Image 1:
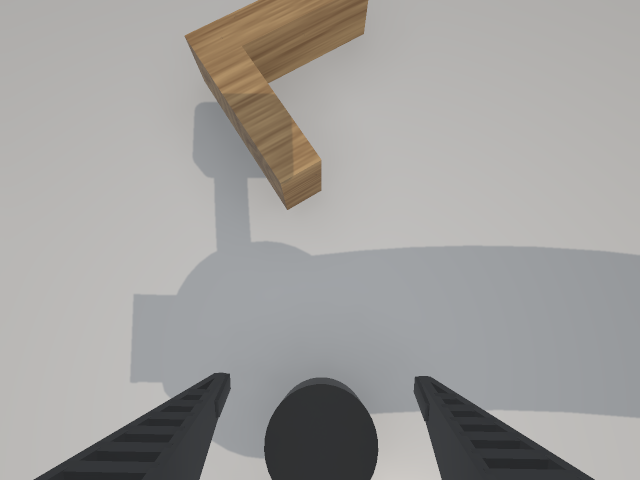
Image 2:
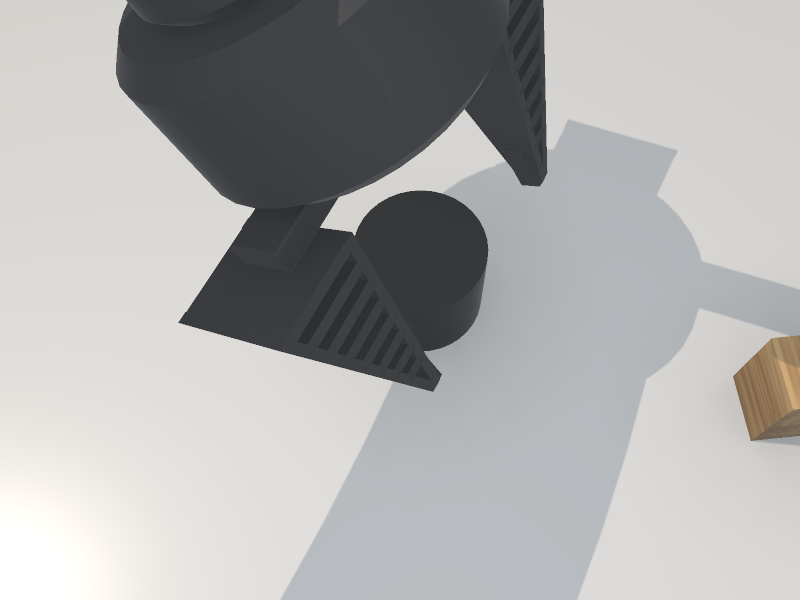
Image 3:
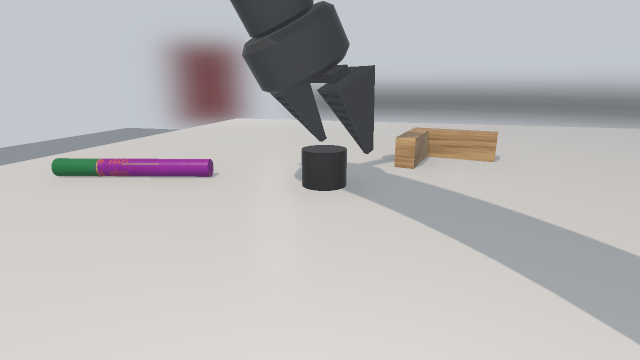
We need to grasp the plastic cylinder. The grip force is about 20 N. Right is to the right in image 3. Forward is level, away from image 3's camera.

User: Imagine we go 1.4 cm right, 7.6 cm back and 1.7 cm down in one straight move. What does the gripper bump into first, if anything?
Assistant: The plastic cylinder
